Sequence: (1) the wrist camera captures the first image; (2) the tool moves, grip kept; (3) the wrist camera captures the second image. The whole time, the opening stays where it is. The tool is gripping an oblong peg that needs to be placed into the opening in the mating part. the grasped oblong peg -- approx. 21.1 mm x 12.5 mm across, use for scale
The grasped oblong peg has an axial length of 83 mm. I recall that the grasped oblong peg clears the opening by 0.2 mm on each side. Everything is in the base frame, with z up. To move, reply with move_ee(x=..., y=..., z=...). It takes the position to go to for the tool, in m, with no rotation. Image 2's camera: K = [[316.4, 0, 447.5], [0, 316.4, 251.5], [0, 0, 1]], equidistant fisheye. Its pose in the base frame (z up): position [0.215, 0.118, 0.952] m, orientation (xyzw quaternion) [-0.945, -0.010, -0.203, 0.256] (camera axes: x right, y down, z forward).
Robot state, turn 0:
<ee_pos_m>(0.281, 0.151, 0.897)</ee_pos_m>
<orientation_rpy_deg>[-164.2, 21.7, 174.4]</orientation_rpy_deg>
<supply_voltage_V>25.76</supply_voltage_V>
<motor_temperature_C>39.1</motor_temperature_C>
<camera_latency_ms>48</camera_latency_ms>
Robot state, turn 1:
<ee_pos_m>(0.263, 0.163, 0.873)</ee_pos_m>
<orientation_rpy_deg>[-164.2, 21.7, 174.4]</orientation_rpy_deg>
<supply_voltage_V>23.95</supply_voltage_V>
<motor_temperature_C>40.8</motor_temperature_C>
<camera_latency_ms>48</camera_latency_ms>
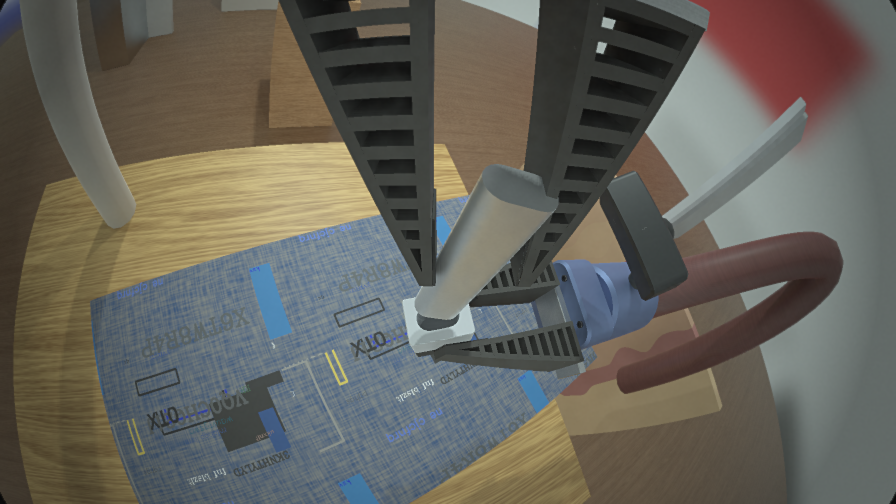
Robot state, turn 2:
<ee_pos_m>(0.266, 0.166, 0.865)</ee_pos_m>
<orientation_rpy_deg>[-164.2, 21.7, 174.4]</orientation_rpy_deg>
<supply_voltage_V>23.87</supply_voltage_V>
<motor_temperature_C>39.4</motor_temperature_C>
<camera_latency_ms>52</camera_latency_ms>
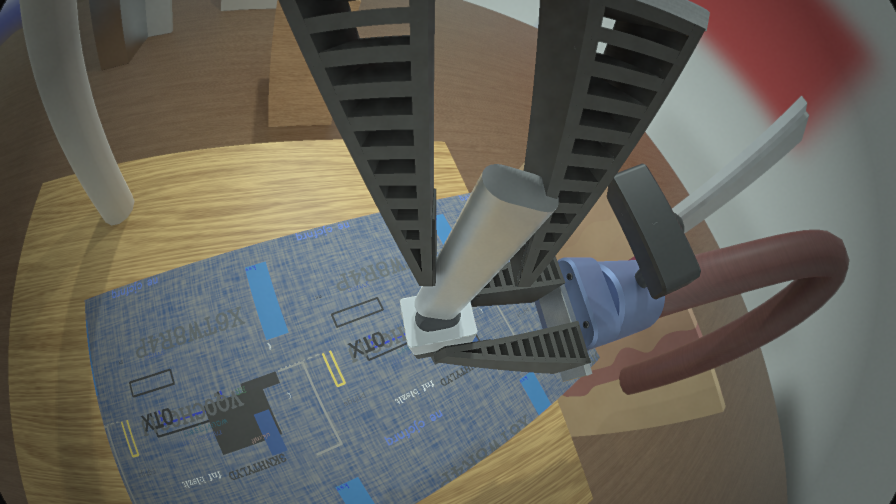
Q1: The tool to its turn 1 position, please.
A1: move_ee(x=0.263, y=0.163, z=0.873)
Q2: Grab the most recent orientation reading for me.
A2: [-164.2, 21.7, 174.4]
